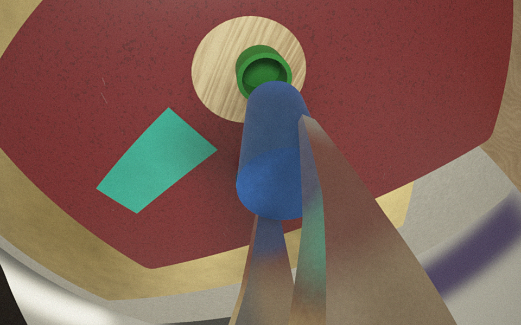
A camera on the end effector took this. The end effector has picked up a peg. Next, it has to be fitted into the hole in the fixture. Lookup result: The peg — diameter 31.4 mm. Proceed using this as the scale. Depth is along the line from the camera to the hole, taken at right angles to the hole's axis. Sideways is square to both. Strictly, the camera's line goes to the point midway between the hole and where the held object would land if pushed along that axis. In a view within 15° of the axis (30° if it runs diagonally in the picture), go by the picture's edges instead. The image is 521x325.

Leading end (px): (275, 108)
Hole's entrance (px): (265, 79)
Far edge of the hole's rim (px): (273, 97)
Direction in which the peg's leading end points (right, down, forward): [0.00, -0.60, 0.80]
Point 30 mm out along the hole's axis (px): (273, 97)
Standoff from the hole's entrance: 41.0 mm
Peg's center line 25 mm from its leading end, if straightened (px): (286, 133)
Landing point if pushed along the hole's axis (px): (263, 81)
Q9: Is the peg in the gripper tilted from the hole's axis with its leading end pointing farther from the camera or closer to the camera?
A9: Farther
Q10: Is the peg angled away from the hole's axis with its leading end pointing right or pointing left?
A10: Right
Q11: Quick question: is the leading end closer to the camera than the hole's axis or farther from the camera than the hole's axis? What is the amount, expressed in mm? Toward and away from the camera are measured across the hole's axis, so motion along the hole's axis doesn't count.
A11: 1.1 mm farther
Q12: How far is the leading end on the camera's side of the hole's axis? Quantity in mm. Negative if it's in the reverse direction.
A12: -1.1
